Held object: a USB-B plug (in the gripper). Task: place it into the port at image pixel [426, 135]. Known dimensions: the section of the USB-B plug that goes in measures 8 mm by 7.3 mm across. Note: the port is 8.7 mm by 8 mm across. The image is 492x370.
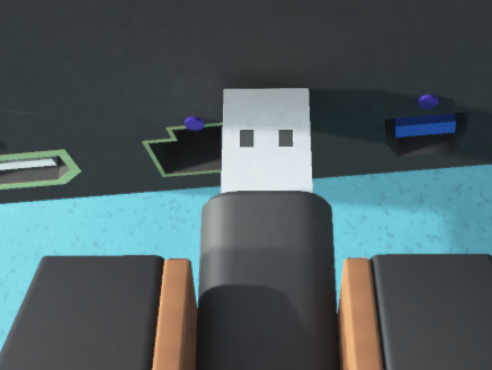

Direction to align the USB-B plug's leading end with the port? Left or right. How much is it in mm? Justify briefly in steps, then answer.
Tip at [266, 108], port at [426, 135]
Gap along the axis ≈ 1.2 mm
Pushed straight in, it lands at [266, 98]
Its miss has a component of 156.8 px left
Scale that way ≈ 9.71 px/mm
Offset = 156.8 / 9.71 = 16.1 mm
So: Right, 16.1 mm

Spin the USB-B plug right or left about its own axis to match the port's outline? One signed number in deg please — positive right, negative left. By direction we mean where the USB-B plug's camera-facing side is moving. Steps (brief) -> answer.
Across its tip, its midline runs from [225, 108] to [306, 108]
Matched to the port, that would run from [226, 112] to [306, 104]
So it's rolled about 9° right
So: -9

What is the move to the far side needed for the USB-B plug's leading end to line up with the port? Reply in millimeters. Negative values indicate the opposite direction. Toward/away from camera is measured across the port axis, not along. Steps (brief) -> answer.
Tip at [266, 108], port at [426, 135]
Gap along the axis ≈ 1.2 mm
Pushed straight in, it lands at [266, 98]
Its miss has a component of 49.7 px to the near side
Scale that way ≈ 5.31 px/mm
Offset = 49.7 / 5.31 = 9.4 mm
So: 9.4
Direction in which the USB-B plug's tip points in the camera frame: [-0.01, -0.89, 0.45]
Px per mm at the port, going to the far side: 4.9
